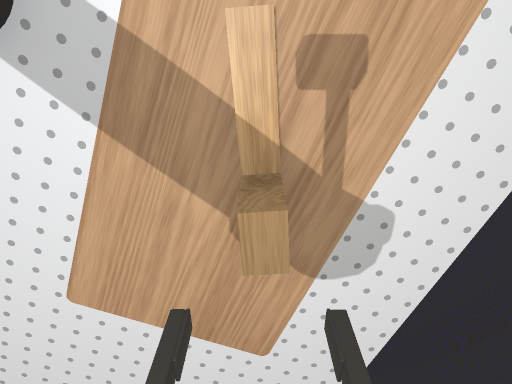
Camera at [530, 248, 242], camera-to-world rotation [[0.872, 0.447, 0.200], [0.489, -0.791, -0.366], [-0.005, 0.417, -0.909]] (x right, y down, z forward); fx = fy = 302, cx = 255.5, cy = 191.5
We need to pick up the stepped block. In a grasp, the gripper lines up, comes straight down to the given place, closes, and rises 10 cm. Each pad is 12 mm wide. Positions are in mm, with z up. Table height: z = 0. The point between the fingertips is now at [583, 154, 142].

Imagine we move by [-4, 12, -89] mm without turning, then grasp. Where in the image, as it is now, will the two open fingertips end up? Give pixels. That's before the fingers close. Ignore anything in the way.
[218, 203] and [304, 203]

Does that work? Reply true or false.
true

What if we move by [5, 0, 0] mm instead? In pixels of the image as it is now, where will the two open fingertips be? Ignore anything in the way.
[201, 321] and [334, 321]

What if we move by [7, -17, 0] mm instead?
[189, 346] and [315, 346]
